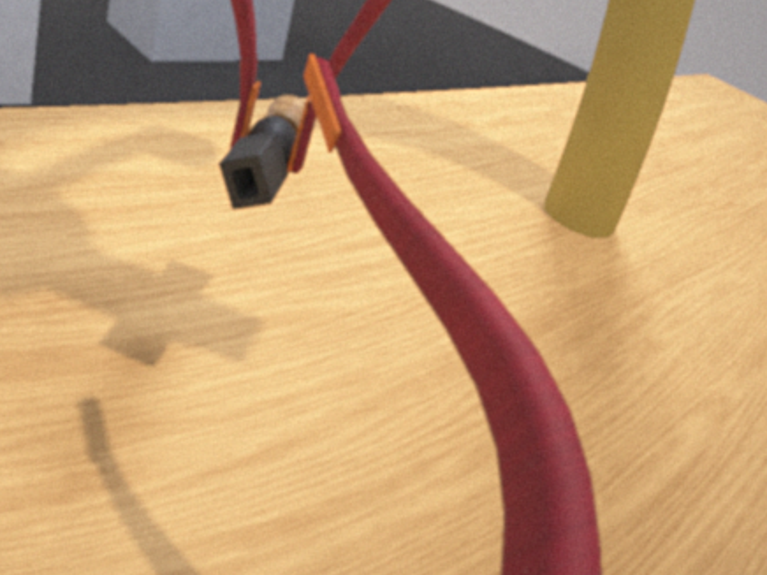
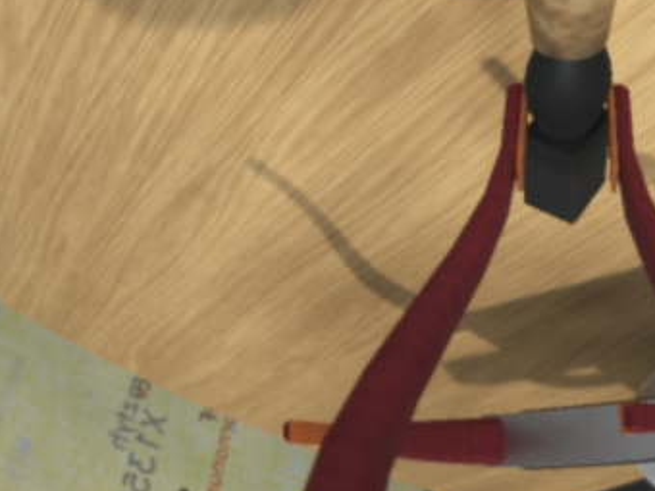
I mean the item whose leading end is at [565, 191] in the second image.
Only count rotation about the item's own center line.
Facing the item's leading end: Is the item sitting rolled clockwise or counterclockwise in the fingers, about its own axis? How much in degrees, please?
counterclockwise, 28.9 degrees

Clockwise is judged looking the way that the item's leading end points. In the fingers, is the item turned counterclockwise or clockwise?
clockwise

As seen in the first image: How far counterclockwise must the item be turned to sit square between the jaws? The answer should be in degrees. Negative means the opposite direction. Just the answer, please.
-28.9
